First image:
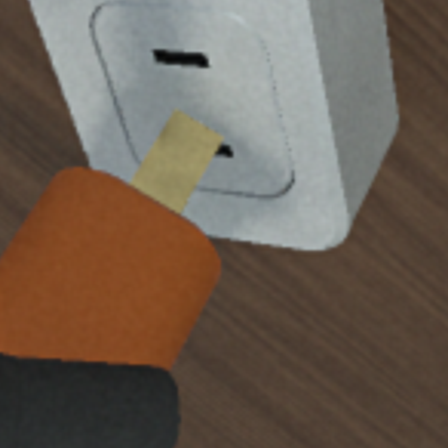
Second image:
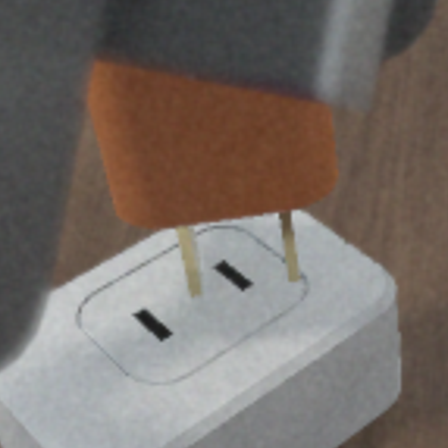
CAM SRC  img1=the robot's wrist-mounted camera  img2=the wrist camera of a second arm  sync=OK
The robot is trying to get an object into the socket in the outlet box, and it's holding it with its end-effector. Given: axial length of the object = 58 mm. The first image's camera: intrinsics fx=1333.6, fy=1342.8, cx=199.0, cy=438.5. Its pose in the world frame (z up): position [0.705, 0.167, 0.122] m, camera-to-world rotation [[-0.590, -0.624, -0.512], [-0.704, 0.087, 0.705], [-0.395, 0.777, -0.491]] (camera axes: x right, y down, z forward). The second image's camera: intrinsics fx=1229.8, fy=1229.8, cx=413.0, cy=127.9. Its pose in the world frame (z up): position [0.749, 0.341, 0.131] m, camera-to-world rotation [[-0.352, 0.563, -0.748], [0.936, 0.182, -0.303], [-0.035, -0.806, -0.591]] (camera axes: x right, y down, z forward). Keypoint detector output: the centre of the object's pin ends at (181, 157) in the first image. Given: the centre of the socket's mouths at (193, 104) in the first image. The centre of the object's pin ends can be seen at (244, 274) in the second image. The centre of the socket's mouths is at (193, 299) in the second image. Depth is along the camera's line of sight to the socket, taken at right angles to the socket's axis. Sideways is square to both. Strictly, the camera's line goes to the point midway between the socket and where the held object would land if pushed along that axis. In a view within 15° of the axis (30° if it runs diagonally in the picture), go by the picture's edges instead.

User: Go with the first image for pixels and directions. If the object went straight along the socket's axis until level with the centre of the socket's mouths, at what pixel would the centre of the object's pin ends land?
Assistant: (187, 147)
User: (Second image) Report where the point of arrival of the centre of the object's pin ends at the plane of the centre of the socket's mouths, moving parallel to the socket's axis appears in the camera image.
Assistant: (246, 283)
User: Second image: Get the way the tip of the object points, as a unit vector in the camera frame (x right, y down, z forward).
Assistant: [0.05, 0.80, 0.59]
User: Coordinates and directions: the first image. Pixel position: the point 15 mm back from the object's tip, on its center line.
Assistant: (128, 247)
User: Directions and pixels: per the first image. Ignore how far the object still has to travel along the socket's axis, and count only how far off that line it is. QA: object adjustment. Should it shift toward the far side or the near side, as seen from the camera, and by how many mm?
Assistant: Near side, 6.9 mm
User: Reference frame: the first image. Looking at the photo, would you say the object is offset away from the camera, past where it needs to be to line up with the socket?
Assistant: Yes
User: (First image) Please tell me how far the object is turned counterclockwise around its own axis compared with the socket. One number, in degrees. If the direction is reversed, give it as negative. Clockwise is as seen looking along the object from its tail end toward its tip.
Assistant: -34
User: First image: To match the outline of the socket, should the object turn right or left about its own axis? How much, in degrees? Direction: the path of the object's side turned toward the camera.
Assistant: 34° left
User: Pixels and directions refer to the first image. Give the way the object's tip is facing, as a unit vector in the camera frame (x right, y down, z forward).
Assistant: [0.39, -0.77, 0.50]
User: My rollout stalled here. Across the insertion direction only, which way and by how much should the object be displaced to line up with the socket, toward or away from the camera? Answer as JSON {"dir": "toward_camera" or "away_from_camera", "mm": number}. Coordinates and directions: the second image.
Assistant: {"dir": "toward_camera", "mm": 1.0}
